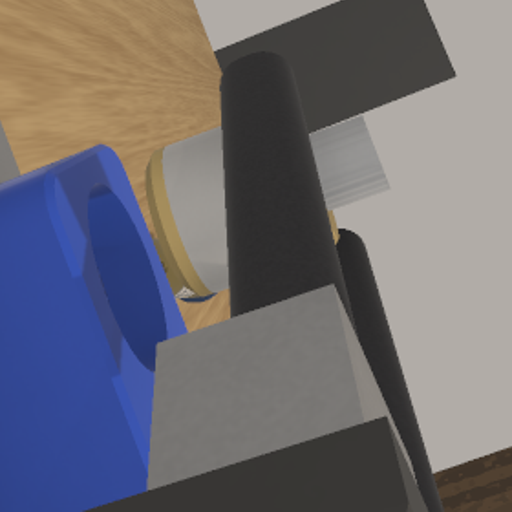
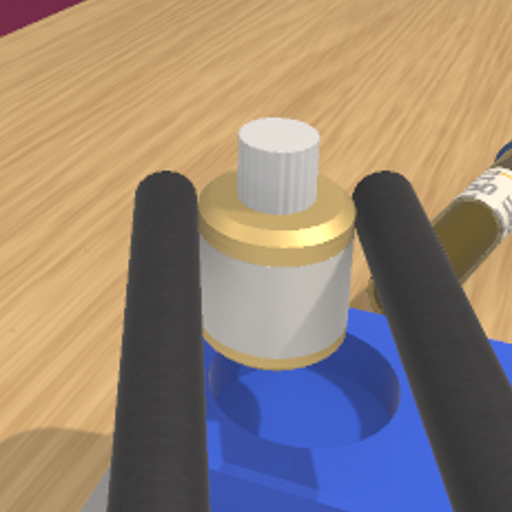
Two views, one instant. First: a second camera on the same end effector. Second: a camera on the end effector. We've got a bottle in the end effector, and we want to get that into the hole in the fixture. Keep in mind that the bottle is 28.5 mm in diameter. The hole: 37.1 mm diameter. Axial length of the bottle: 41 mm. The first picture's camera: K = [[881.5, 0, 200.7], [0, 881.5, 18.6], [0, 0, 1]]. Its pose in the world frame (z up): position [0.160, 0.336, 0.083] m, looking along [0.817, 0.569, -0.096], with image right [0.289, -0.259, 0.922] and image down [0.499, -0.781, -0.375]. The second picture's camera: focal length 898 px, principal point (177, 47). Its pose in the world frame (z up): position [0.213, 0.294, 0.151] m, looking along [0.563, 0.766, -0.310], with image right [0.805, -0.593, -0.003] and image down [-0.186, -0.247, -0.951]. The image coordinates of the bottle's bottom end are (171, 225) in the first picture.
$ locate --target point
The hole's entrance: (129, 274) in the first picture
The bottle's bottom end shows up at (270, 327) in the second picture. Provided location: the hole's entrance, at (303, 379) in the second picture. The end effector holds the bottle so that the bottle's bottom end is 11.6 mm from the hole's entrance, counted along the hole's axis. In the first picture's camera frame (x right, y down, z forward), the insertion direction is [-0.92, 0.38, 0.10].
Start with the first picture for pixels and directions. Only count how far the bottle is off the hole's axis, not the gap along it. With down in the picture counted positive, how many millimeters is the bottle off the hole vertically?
-6 mm
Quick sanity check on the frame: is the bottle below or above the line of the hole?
Above
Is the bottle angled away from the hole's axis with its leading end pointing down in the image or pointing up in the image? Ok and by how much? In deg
Up, 1°
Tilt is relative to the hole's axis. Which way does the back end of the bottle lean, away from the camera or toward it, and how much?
Toward the camera, 2 degrees.
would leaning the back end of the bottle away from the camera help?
yes
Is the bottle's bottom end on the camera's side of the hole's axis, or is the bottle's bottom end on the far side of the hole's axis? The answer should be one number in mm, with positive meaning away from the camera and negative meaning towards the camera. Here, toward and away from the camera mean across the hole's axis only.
-3
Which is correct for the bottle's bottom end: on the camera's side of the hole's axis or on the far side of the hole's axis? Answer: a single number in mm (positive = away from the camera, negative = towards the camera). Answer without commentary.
-3
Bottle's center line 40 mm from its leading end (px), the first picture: (371, 153)
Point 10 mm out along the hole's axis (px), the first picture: (177, 256)
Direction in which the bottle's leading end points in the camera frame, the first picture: [-0.92, 0.36, 0.13]
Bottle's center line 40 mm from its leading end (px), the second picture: (278, 139)
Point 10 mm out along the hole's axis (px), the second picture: (305, 335)
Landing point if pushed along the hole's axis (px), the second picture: (269, 377)
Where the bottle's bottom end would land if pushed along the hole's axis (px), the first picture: (115, 246)
